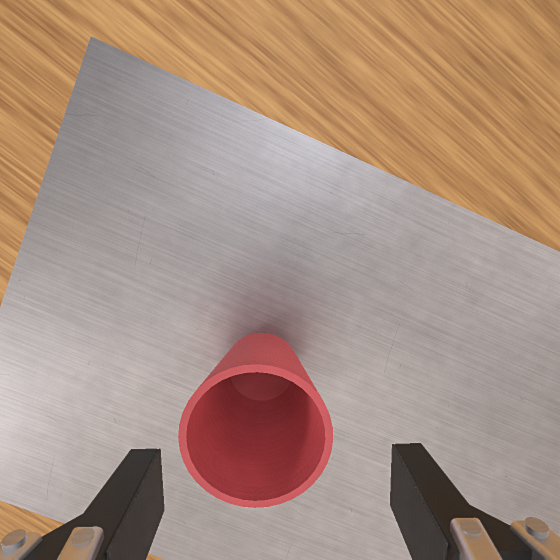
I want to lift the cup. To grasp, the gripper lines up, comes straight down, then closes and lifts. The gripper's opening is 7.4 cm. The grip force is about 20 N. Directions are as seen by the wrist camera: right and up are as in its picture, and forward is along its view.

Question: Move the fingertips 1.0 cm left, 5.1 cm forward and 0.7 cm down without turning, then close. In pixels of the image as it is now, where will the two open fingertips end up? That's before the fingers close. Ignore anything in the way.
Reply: (174, 437) and (336, 434)

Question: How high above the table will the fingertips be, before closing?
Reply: 7.4 cm

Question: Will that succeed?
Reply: Yes
